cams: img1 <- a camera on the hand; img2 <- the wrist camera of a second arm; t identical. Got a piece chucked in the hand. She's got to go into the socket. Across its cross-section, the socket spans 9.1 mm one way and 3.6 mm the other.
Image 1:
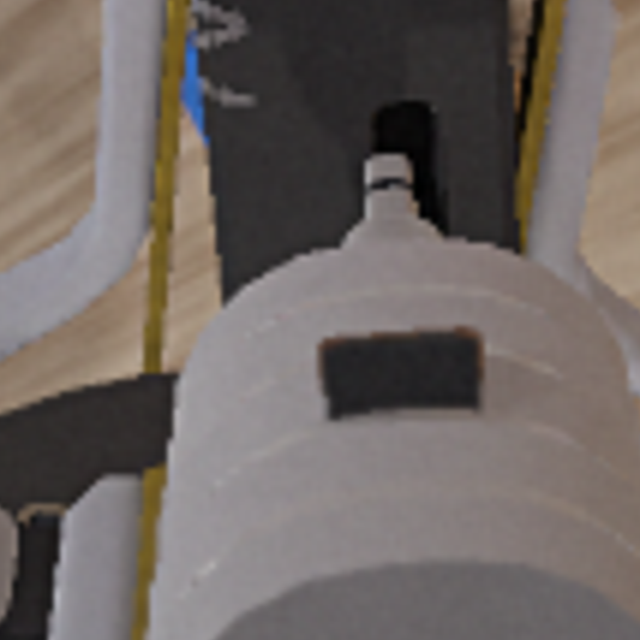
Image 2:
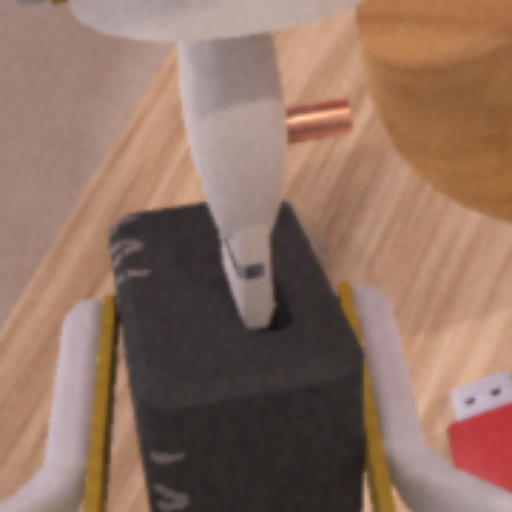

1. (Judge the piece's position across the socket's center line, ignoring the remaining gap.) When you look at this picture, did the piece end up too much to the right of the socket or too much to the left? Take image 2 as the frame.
left

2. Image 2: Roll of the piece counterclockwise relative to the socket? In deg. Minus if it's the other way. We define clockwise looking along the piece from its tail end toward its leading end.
0

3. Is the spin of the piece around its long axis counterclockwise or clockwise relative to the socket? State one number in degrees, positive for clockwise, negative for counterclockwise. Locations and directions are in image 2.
0

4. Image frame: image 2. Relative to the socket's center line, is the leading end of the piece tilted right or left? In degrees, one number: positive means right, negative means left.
1

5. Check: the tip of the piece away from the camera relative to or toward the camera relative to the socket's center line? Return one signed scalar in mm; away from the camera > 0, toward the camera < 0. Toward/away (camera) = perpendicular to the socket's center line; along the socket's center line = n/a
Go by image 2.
-1.6

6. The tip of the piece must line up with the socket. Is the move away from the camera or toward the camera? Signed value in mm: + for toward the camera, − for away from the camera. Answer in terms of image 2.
-1.6
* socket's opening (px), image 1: (409, 179)
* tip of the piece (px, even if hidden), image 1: (390, 205)
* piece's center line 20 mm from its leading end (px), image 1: (402, 384)
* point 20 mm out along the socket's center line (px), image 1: (435, 355)
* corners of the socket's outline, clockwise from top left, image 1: (370, 105), (438, 101), (446, 250), (380, 255)
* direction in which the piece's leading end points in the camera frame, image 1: [-0.06, -0.37, 0.93]
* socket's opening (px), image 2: (260, 293)
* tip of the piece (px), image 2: (249, 305)
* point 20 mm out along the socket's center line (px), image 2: (246, 62)
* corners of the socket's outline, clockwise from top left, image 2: (226, 265), (269, 258), (297, 324), (250, 333)
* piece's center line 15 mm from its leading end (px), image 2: (234, 134)
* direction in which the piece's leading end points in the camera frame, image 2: [0.09, 0.89, 0.44]
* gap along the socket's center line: 0.2 mm
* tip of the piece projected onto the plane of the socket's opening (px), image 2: (250, 307)
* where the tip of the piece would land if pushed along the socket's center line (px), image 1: (389, 204)

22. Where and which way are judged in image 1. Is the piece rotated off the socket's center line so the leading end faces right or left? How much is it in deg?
1 degree right

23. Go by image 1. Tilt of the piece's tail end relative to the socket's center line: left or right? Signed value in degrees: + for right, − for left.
-1
